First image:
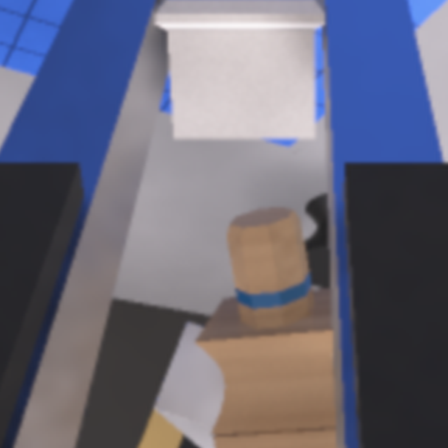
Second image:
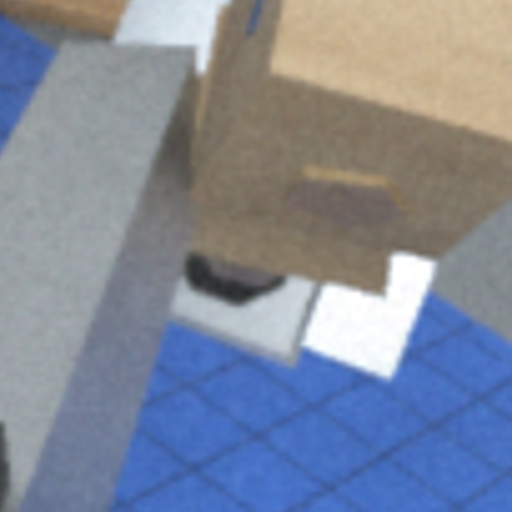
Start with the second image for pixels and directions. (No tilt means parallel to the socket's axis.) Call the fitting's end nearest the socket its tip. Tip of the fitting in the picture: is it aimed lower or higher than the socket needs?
lower
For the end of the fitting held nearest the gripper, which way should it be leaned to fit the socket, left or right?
left
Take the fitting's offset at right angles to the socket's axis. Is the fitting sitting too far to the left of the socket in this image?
No
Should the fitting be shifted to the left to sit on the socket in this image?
Yes
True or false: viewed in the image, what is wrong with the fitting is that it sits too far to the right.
True
